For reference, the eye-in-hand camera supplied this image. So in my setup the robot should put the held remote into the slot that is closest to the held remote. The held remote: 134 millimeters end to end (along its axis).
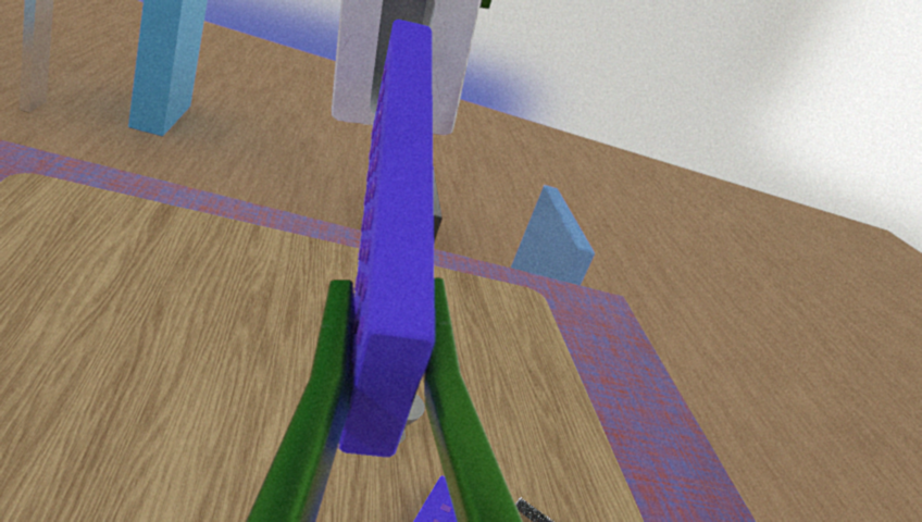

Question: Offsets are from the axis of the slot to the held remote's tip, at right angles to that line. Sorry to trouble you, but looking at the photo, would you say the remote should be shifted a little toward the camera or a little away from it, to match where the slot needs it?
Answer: toward
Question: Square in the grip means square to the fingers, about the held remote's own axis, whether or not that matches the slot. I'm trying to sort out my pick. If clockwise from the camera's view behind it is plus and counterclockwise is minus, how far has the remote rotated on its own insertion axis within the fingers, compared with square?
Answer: 12°
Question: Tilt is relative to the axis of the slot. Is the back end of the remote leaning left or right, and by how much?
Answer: Left, 2°
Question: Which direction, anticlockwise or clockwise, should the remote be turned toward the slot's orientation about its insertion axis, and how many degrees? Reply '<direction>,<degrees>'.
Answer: anticlockwise,3
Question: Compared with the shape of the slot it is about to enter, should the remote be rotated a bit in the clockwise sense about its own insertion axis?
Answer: No
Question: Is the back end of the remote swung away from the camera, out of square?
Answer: Yes
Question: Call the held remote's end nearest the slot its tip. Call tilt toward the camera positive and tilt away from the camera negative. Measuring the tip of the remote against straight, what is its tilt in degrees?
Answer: +4°
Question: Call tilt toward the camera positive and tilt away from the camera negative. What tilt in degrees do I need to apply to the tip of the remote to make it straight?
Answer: -4°
